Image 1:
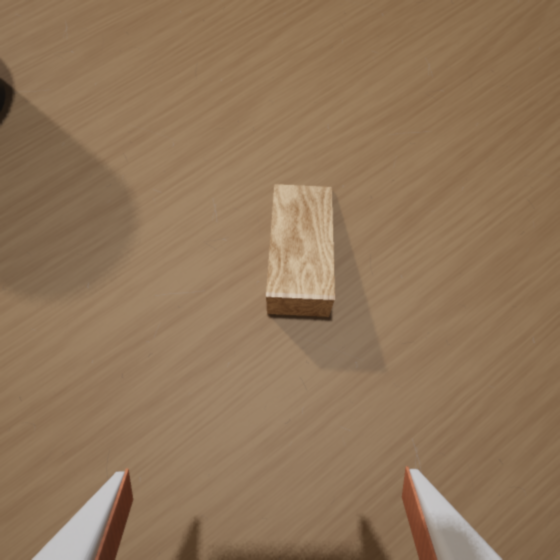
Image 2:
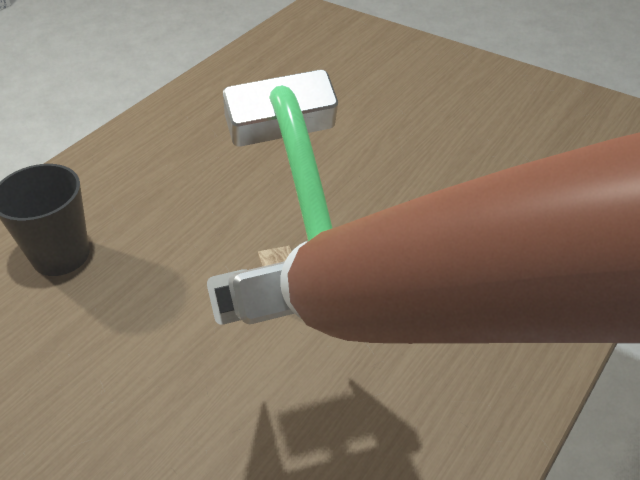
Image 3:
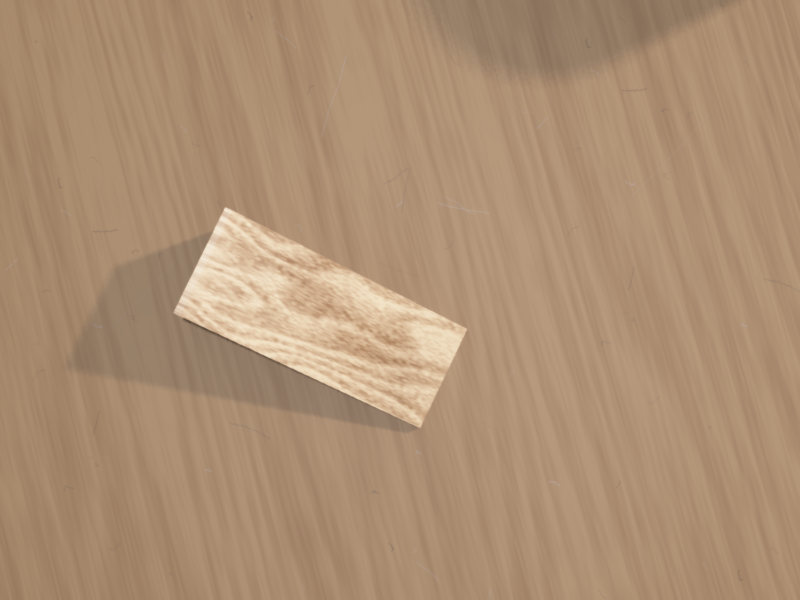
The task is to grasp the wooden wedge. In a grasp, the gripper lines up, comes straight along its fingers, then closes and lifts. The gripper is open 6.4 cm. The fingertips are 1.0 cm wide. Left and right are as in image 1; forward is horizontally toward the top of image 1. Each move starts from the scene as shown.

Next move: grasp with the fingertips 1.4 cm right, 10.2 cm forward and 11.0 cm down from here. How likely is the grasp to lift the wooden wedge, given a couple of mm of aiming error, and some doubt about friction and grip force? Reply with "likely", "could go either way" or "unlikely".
likely

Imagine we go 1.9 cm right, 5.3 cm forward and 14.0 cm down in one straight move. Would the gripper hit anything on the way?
Yes

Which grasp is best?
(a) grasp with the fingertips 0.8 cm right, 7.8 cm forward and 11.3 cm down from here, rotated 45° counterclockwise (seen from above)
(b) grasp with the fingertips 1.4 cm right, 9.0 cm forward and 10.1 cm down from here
(b)

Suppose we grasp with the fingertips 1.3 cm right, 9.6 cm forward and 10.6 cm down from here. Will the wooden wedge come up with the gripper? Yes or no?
Yes

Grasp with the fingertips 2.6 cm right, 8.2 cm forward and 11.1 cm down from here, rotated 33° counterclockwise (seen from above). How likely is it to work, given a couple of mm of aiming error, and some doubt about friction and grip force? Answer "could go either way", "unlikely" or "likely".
unlikely

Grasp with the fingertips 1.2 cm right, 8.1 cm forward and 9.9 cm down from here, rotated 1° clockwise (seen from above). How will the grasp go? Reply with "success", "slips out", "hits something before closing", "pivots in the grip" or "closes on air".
success
